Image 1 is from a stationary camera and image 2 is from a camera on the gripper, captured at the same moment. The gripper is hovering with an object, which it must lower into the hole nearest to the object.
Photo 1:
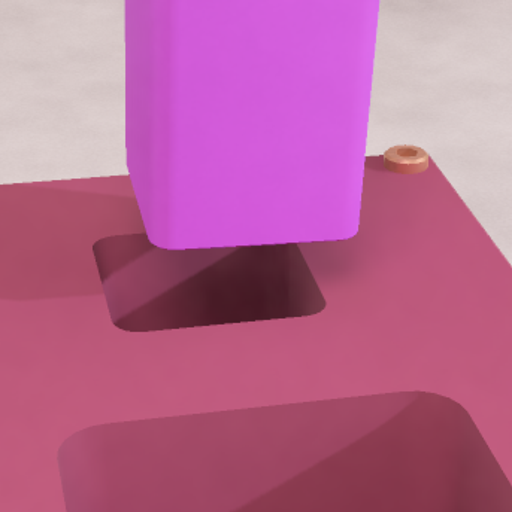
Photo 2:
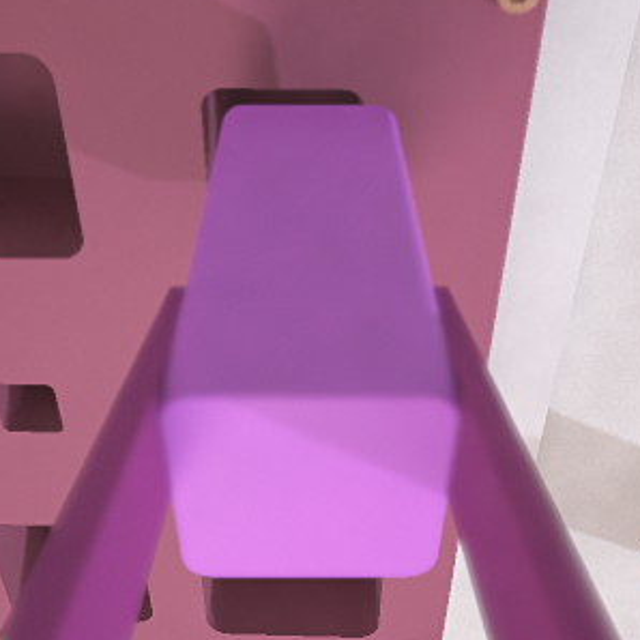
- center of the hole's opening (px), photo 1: (205,274)
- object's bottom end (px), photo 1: (238,195)
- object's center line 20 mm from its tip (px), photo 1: (244,52)
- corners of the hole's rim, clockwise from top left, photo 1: (89,237), (285,221), (332,313), (115,334)
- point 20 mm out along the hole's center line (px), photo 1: (203,134)
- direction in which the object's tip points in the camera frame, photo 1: [-0.06, 0.80, 0.60]
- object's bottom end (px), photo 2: (309,183)
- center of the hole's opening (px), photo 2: (283,167)
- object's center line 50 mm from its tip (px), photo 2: (309,389)
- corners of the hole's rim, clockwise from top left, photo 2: (199,88), (365,89), (359,238), (211,235)
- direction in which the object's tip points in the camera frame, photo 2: [0.00, -0.61, 0.79]
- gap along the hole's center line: 10.3 mm
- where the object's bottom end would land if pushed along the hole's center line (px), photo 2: (311,159)
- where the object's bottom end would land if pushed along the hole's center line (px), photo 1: (239,265)

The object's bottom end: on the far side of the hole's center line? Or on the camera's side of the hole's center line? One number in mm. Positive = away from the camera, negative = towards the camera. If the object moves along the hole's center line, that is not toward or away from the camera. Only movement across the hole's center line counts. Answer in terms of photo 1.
2.4

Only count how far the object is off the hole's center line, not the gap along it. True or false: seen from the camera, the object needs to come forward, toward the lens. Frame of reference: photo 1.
True

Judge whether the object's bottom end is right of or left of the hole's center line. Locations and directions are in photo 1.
right

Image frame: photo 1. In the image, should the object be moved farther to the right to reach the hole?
No

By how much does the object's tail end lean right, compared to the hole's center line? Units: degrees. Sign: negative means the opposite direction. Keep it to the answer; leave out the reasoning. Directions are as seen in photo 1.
2.4

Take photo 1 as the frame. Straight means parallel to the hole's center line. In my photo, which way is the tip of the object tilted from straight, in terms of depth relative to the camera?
Away from the camera

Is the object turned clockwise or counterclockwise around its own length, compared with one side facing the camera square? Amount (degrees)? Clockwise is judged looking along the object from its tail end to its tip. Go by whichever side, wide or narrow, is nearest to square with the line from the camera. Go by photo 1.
counterclockwise, 12.1°

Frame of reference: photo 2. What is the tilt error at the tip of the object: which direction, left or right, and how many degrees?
Left, 2.2°

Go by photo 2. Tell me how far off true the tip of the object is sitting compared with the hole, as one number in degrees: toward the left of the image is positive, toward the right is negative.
2.2°
